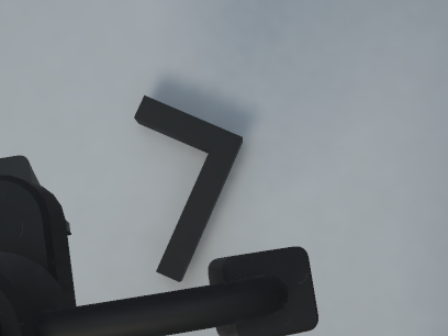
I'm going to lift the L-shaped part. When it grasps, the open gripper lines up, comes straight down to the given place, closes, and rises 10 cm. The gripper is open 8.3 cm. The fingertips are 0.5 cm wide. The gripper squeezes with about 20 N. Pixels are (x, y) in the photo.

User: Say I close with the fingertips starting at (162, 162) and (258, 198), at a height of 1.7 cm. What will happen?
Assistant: It's held firmly, and lifts cleanly.
